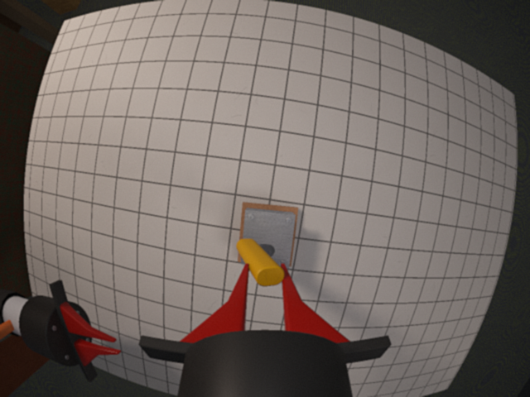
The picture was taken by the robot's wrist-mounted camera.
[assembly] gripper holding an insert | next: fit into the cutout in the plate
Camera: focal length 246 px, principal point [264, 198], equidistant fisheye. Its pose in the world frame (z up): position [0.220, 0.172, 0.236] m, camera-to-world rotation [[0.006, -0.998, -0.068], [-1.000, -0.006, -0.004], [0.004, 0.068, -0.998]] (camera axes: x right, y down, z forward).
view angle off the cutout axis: 16°
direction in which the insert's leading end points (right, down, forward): [-0.27, -0.08, 0.96]

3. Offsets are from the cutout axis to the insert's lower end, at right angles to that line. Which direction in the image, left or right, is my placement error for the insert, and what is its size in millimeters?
Left, 16.6 mm

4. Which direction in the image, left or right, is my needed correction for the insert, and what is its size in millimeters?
Right, 16.6 mm
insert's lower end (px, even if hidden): [246, 245]

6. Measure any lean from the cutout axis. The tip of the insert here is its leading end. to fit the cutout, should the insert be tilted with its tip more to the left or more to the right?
right

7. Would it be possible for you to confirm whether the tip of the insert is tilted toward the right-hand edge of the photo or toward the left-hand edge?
It is tilted toward the left-hand edge.

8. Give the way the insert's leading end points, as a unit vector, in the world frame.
[0.01, 0.27, -0.96]

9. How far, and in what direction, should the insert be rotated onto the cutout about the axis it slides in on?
6 degrees clockwise
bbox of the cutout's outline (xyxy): [255, 243, 274, 257]
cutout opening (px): [265, 250]

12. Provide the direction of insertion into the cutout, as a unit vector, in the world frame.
[0.00, 0.00, -1.00]

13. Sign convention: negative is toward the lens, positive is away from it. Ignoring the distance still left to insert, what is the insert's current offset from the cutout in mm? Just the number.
-7.8
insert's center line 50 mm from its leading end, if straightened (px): [240, 266]

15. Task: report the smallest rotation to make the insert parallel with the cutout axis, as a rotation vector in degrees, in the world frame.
[-15, 1, 0]
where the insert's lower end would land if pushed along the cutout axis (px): [247, 240]

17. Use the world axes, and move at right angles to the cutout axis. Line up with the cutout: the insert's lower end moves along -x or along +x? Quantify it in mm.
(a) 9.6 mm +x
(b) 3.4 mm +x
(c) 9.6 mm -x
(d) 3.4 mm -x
c
